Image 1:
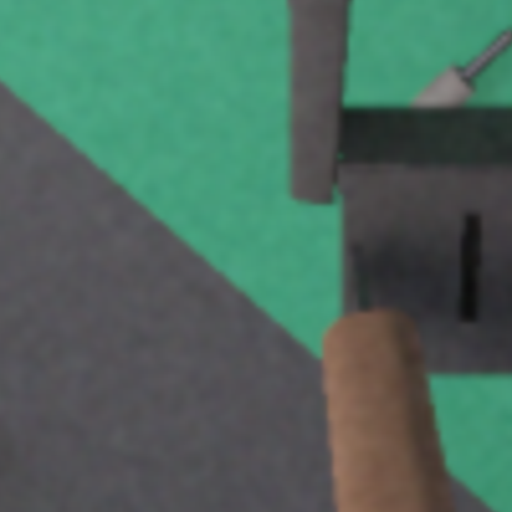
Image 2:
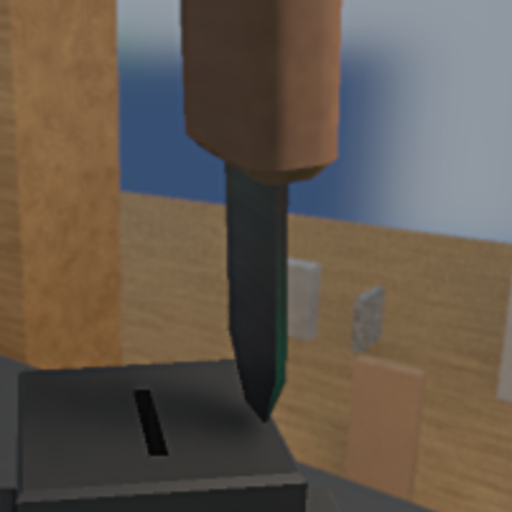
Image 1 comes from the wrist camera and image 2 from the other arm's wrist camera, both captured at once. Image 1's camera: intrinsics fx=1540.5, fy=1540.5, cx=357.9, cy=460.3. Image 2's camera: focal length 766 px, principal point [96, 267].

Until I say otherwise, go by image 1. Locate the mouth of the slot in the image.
[470, 269]

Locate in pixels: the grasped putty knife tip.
[360, 266]

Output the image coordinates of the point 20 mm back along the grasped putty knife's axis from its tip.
[372, 345]

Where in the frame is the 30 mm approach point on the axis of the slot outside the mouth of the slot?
[485, 393]

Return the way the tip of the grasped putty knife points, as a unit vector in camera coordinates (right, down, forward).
[-0.06, -0.54, 0.84]

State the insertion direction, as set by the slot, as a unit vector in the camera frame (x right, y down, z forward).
[0.01, -0.54, 0.84]

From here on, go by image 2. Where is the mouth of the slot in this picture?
[149, 420]

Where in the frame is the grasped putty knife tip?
[256, 410]

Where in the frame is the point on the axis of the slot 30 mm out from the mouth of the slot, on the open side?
[152, 188]

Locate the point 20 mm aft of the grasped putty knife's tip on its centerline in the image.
[255, 262]

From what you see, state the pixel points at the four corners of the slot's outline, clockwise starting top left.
[132, 390], [150, 389], [169, 455], [149, 456]

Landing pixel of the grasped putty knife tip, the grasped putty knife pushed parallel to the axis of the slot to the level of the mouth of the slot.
[255, 417]

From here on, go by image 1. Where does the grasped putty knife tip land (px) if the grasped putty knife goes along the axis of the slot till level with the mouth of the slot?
[360, 263]

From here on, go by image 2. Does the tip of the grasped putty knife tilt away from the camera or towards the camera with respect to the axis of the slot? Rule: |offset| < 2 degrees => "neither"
neither

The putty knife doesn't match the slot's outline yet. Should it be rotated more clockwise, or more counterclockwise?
It should be rotated more clockwise.

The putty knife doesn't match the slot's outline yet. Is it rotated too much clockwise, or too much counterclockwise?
It's rotated too much counterclockwise.

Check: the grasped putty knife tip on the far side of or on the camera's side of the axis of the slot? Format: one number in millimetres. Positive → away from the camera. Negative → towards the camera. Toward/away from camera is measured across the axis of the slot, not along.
2

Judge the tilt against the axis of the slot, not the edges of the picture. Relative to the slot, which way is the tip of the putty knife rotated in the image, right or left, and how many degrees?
Right, 4 degrees

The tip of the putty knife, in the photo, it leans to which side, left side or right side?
right

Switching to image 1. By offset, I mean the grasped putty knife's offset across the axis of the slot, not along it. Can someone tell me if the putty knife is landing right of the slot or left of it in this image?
It's landing left of it.

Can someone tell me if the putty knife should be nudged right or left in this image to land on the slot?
It should be nudged right.
